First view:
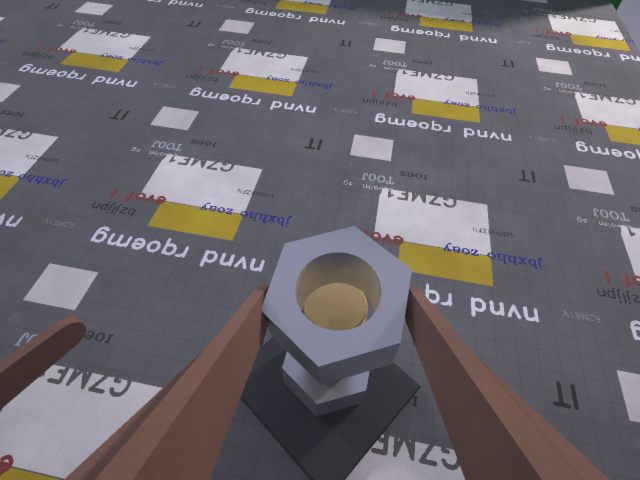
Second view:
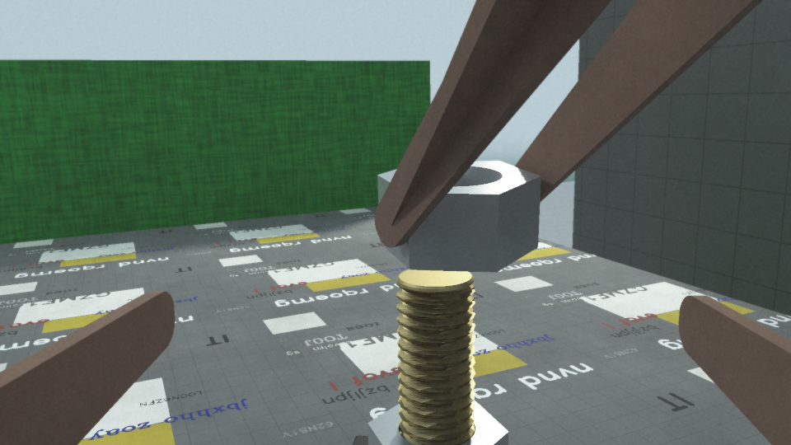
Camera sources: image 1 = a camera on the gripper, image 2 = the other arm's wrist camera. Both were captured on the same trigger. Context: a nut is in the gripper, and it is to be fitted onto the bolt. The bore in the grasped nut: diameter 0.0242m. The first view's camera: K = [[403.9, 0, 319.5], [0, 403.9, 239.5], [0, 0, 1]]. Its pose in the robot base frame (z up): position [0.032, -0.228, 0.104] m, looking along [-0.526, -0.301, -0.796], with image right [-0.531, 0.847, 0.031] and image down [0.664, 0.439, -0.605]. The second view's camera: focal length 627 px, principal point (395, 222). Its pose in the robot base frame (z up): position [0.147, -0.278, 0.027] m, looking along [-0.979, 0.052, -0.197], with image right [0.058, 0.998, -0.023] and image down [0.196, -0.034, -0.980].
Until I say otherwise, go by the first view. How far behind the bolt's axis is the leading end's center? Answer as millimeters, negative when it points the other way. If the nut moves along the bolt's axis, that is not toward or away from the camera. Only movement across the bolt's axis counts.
-10.5
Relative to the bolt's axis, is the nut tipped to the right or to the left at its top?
Left
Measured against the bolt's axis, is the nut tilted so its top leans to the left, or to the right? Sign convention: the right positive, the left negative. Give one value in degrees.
-3.0
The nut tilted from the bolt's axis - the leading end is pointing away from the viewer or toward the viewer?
Away
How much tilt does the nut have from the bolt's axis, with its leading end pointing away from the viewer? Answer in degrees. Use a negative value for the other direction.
5.2
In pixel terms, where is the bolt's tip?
(336, 303)
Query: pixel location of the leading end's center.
(337, 316)
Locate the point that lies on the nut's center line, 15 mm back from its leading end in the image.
(338, 297)
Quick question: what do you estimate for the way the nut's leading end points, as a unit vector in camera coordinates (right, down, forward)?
[0.04, 0.54, 0.84]
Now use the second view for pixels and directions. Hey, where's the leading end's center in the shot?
(457, 246)
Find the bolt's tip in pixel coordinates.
(435, 275)
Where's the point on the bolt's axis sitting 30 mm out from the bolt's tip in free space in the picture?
(434, 176)
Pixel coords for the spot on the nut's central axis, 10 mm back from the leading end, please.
(457, 212)
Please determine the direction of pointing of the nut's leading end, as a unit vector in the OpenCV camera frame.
[0.03, 0.95, 0.30]
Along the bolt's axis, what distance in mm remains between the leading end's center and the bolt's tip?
11.1 mm
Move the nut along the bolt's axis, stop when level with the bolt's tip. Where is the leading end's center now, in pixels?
(457, 283)
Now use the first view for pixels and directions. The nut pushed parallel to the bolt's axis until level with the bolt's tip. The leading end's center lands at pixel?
(335, 331)
